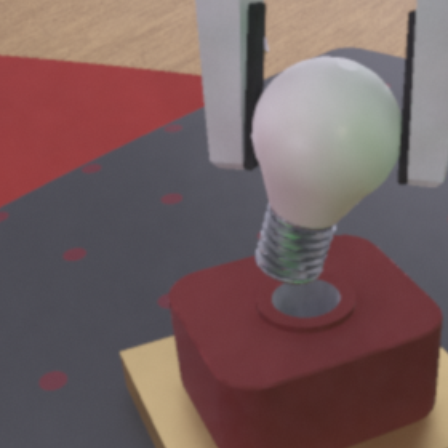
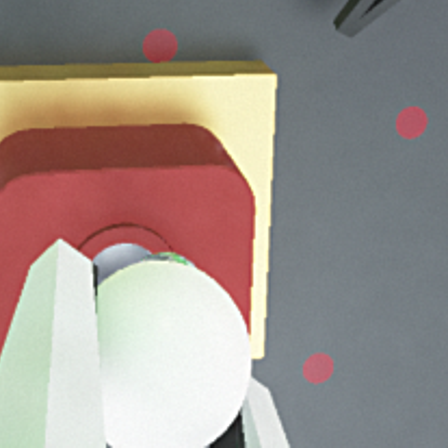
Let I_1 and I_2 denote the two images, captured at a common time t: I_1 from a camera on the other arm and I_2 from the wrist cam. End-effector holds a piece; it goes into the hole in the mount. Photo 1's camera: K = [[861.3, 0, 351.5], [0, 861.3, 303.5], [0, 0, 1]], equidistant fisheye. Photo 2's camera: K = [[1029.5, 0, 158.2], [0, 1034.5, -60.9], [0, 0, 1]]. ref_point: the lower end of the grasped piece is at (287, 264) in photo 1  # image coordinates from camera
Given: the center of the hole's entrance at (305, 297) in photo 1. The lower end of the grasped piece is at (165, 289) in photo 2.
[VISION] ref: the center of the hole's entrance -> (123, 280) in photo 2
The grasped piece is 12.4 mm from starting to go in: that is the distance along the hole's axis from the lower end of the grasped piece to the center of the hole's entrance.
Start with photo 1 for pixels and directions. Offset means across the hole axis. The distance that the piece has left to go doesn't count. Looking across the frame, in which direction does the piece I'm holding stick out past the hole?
To the left.
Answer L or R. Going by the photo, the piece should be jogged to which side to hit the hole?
R
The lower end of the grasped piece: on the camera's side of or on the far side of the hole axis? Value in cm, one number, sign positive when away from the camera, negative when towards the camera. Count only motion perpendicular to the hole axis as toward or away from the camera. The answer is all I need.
-0.62
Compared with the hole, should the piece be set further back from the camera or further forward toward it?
Further back
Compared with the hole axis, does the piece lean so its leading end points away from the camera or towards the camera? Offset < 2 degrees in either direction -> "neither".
away
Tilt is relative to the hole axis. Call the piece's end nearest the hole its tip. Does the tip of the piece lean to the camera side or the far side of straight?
It leans to the far side, by 4°.
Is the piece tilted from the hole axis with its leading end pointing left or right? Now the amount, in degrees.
left, 15 degrees
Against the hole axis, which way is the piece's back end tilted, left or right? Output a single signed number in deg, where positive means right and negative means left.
15
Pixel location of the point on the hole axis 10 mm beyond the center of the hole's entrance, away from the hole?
(304, 257)
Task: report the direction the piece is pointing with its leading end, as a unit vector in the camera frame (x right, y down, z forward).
[-0.27, 0.76, 0.59]
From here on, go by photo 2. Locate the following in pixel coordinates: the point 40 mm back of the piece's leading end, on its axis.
(156, 384)
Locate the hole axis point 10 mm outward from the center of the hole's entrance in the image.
(131, 307)
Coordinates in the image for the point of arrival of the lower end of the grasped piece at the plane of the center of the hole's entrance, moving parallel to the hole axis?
(153, 257)
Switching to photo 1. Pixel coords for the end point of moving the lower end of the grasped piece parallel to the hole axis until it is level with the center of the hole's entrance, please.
(290, 315)
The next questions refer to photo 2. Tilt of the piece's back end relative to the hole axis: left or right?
left
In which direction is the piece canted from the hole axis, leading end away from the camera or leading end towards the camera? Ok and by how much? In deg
away, 13 degrees
